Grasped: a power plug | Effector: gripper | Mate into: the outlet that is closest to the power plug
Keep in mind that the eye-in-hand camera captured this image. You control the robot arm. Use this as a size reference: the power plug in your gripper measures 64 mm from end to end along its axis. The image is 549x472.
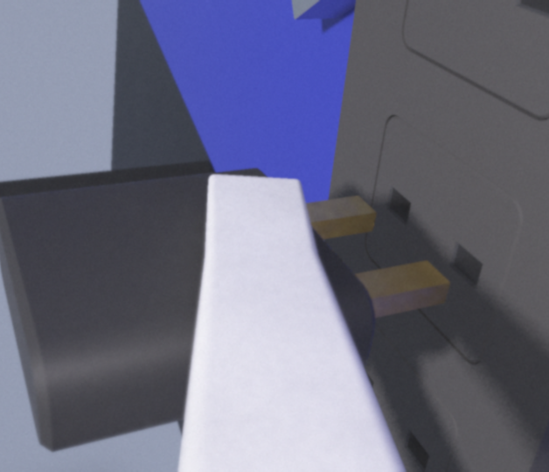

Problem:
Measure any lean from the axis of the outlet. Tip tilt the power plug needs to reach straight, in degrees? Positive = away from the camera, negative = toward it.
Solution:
-2°

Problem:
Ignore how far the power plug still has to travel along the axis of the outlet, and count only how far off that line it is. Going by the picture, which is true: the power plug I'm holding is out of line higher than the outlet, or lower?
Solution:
lower

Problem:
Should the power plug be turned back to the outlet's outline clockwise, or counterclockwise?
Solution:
counterclockwise

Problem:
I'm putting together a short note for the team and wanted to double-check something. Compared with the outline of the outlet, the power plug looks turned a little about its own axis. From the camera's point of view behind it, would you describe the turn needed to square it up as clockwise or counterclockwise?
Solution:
Counterclockwise

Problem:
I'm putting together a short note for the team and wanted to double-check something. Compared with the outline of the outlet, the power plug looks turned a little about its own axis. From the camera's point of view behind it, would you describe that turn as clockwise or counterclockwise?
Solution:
Clockwise

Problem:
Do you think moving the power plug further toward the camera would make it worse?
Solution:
Yes
